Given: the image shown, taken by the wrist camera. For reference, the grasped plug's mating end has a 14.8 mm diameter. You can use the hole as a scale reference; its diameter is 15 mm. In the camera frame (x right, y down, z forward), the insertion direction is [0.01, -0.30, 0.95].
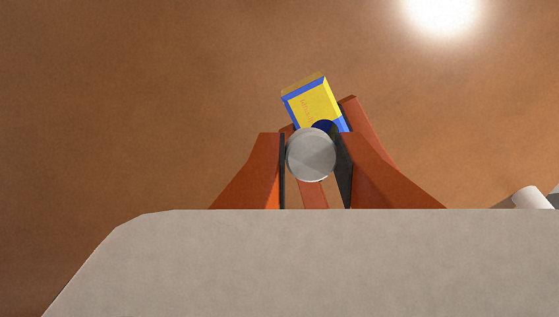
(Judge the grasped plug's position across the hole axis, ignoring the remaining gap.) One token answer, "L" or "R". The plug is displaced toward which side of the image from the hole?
L

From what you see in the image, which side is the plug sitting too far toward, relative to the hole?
The left

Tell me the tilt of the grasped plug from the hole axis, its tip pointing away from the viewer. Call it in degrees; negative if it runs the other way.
-1

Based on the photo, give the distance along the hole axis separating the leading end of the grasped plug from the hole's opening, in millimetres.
12 mm

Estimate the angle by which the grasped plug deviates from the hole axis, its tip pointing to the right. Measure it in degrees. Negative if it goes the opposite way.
-3

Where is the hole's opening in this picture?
[324, 134]

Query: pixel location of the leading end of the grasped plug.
[304, 140]

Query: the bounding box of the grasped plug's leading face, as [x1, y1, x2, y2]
[291, 127, 317, 152]

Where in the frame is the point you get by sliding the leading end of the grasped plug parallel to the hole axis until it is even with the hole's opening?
[302, 134]

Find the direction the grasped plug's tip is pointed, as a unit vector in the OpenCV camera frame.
[-0.05, -0.31, 0.95]

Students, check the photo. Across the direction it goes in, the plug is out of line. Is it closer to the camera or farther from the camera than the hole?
Closer

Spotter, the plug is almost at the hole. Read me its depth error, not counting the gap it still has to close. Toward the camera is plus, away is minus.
+3 mm

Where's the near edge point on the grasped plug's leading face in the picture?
[300, 128]
